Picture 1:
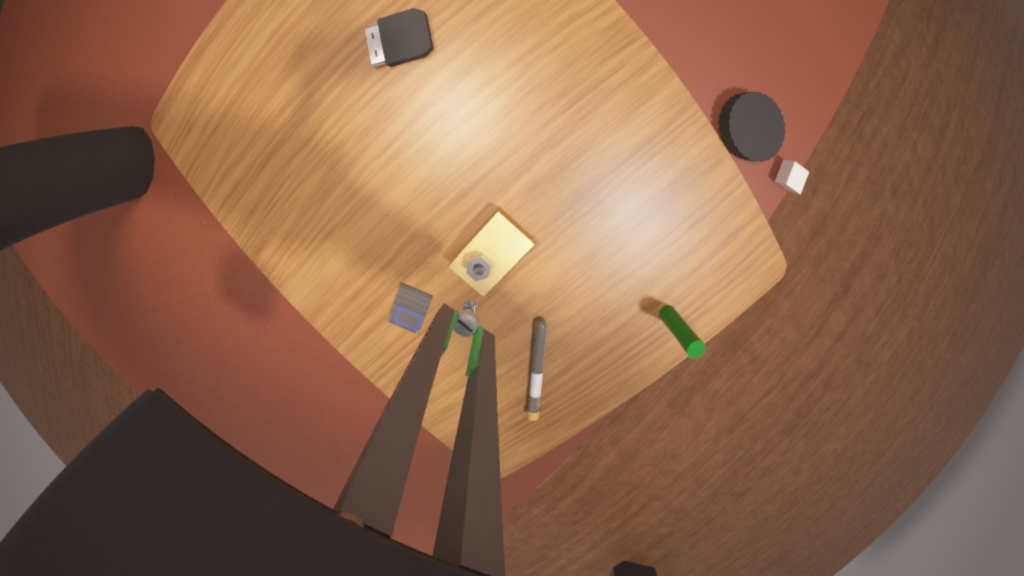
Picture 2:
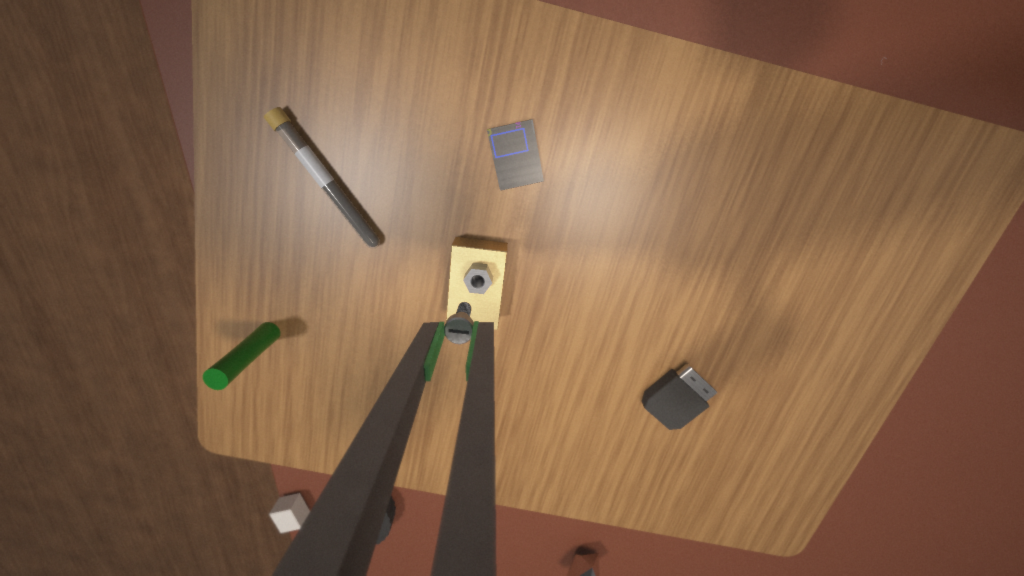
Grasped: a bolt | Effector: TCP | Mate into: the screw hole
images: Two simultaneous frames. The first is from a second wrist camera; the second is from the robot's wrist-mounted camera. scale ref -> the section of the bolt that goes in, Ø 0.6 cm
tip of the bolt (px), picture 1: (470, 305)
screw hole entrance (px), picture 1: (478, 269)
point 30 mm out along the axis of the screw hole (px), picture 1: (473, 287)
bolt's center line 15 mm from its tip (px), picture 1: (467, 318)
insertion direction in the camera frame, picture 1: [0.00, -0.35, 0.94]
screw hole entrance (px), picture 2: (477, 281)
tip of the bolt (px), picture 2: (464, 307)
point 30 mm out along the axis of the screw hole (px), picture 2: (472, 304)
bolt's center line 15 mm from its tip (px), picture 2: (460, 322)
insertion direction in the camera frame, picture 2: [0.00, -0.35, 0.94]
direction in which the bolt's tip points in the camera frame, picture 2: [0.00, -0.35, 0.94]
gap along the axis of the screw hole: 42.9 mm
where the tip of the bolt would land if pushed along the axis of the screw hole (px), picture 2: (473, 275)
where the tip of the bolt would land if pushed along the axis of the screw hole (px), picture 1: (477, 276)
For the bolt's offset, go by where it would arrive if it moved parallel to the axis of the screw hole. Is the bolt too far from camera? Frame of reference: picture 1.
Yes
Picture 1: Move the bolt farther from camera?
No
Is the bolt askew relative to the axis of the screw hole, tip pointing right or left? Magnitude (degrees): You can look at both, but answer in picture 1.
0°
